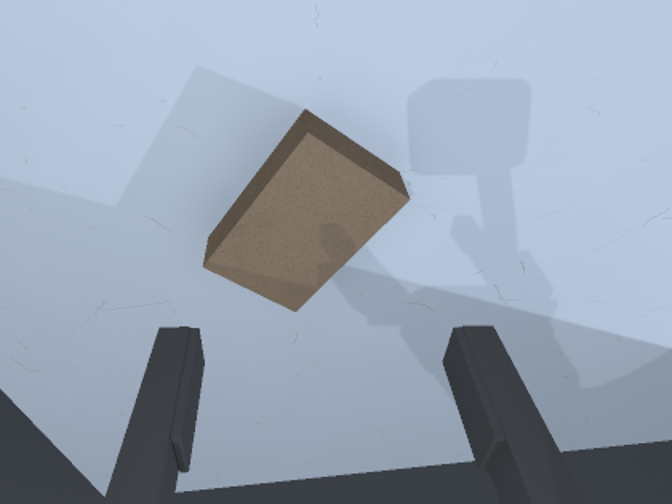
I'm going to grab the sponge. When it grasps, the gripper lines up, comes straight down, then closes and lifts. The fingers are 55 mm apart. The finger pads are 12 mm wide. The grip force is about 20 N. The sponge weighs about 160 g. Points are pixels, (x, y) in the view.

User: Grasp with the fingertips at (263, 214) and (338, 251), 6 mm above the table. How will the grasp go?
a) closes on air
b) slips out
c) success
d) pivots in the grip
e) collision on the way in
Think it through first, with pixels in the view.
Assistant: Way in: a finger hits the sponge at (256, 243).
Answer: e
